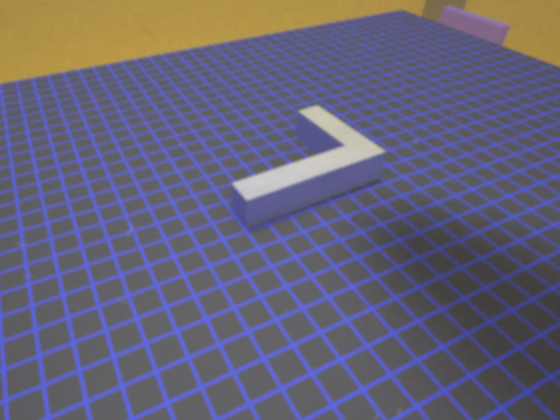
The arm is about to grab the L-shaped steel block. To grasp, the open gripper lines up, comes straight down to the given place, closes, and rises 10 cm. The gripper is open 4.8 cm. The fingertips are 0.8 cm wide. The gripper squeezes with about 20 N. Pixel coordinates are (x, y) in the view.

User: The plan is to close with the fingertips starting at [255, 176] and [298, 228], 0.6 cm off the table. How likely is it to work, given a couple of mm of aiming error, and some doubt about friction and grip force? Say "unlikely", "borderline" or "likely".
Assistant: likely
